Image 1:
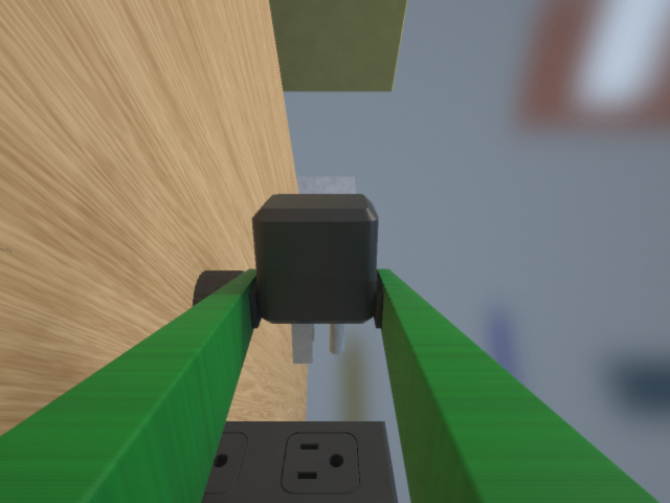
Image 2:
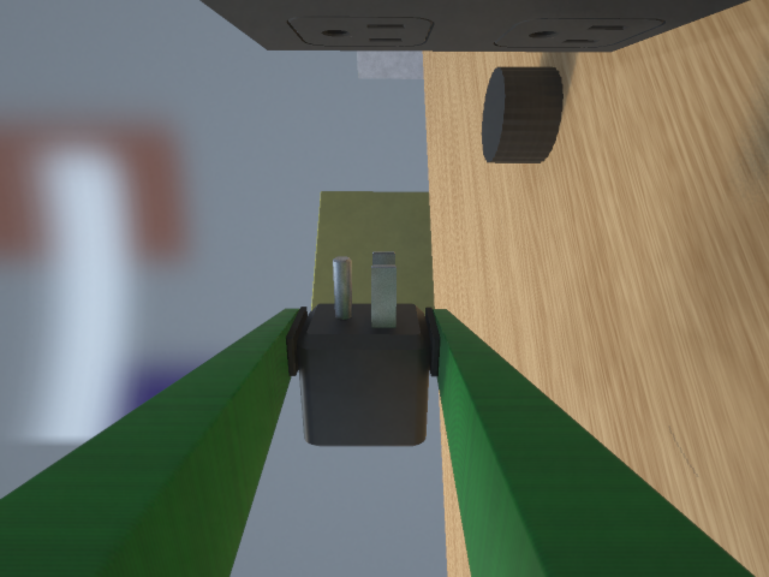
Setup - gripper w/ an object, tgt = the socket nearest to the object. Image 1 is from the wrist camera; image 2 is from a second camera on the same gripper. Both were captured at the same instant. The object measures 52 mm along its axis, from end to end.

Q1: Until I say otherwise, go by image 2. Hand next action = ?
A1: It's lined up and straight, so push it straight in.
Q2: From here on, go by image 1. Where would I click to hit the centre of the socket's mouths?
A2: (321,460)
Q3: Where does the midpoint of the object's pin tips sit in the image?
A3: (319,351)
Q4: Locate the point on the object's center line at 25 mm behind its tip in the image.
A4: (318,284)
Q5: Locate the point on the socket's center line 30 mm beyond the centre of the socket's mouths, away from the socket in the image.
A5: (319,399)
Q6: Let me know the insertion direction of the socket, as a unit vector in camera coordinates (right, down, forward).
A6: [0.00, 0.94, 0.35]
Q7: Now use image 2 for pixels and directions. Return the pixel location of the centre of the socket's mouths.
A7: (362,33)
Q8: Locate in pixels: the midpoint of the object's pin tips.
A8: (364,258)
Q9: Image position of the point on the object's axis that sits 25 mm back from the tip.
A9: (365,343)
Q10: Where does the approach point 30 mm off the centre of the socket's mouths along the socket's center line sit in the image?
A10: (364,174)
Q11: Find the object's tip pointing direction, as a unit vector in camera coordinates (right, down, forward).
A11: [0.00, -0.94, -0.35]
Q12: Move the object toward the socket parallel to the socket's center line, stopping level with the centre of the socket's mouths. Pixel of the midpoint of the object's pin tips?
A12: (361,33)
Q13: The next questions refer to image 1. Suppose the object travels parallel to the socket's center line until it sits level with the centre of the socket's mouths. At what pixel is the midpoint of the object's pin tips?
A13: (321,460)
